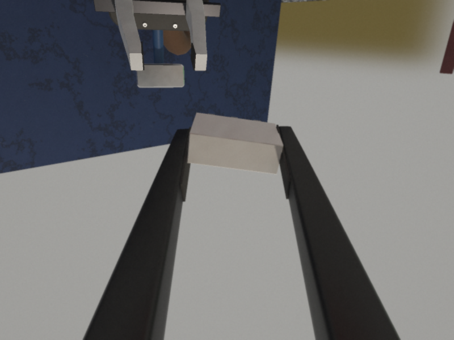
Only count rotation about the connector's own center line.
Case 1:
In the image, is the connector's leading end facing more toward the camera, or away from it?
Away
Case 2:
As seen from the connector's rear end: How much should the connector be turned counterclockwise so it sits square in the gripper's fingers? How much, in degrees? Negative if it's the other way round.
9.8
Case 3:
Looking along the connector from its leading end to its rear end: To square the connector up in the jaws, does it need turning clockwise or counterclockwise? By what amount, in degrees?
Clockwise, 9.8 degrees
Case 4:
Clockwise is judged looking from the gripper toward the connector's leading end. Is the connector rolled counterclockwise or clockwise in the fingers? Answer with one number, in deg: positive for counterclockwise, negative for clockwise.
-9.8
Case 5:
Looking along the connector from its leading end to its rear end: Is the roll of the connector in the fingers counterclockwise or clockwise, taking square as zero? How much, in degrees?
Counterclockwise, 9.8 degrees
